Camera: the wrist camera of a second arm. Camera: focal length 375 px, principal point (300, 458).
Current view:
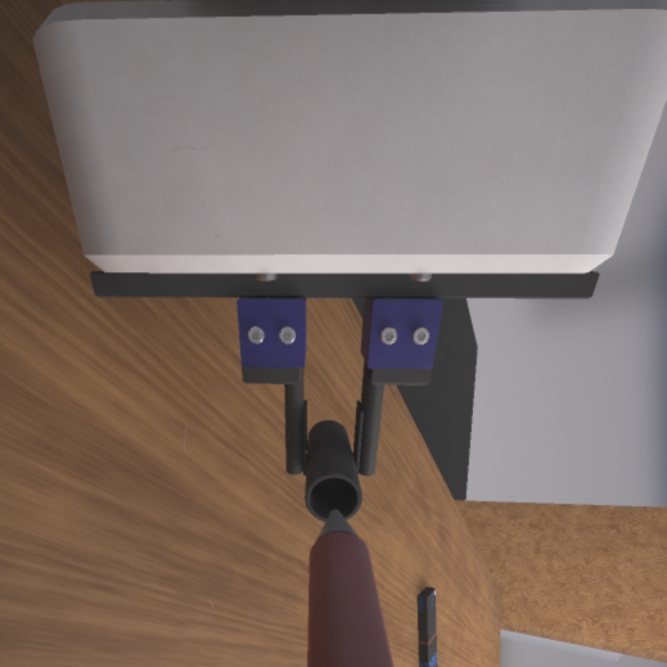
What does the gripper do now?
It's lined up and straight, so guide it straight in.
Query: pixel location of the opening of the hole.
(333, 499)
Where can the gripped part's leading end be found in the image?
(335, 513)
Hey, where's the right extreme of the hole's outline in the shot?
(357, 497)
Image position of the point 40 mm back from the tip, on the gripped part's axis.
(348, 649)
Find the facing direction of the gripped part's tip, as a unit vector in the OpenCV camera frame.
[0.03, -0.40, 0.92]
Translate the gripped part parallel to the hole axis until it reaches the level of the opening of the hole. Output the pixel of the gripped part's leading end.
(333, 499)
